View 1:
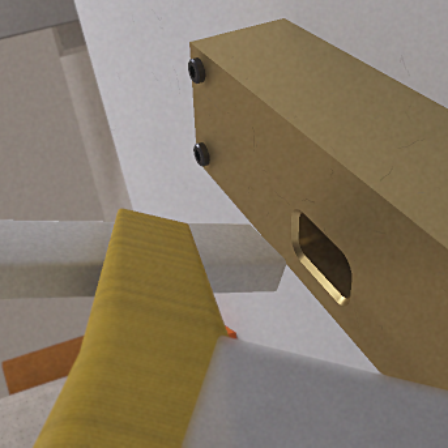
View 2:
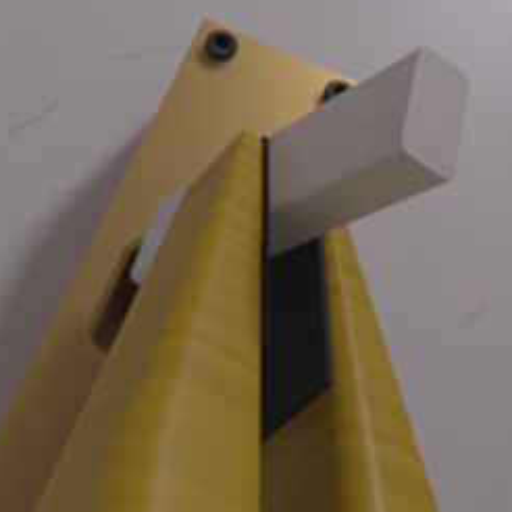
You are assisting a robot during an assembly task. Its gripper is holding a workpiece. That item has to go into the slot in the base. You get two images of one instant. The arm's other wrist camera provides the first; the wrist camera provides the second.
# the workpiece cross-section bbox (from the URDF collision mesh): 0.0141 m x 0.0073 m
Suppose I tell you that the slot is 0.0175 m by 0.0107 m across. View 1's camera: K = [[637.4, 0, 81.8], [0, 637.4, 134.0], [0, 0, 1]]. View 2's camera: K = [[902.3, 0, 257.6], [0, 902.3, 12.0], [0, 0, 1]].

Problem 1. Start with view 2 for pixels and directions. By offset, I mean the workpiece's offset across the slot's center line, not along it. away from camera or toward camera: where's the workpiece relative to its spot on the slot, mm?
away from camera, 4.5 mm

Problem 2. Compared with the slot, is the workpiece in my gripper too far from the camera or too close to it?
It's too far from the camera.

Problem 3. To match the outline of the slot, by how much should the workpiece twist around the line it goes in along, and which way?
Clockwise, 3°.

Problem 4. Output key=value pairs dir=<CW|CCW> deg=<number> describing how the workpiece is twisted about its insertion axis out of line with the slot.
dir=CCW deg=3

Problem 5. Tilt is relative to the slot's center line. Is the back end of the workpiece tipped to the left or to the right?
right

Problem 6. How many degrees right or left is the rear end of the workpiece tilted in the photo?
21° right.

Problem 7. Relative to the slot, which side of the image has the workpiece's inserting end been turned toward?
Left

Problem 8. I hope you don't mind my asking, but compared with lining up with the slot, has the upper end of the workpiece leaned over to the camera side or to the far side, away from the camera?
Camera side

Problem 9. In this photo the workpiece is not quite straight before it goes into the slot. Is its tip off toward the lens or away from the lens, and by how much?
Away from the lens, 2°

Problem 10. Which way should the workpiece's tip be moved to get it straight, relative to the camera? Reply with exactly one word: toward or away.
toward
